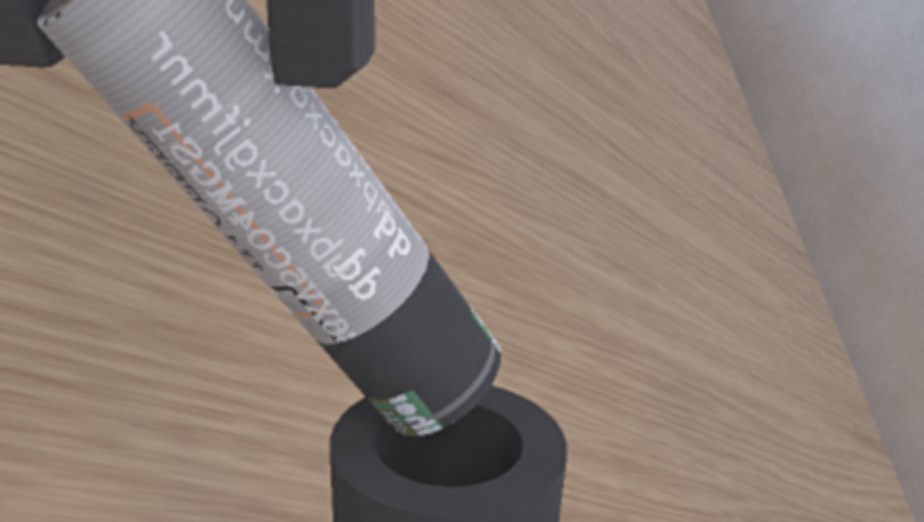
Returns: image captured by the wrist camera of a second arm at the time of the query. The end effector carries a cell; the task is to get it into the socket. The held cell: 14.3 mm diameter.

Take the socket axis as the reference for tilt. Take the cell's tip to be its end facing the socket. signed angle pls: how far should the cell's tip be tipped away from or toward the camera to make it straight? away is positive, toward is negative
-8°
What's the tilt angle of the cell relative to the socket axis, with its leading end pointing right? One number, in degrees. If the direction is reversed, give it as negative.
+33
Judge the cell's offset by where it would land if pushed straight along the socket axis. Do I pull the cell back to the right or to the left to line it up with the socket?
right
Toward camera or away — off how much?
4.7 mm away from the camera.
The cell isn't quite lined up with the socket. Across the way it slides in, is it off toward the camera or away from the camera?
away
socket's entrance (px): (448, 441)
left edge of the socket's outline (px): (373, 438)
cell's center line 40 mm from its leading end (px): (190, 68)
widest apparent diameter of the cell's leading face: 135 px
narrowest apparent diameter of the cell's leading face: 72 px
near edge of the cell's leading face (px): (447, 429)
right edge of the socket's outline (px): (523, 444)
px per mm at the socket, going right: 9.5
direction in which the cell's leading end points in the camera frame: [0.53, 0.60, 0.59]
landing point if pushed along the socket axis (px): (443, 416)
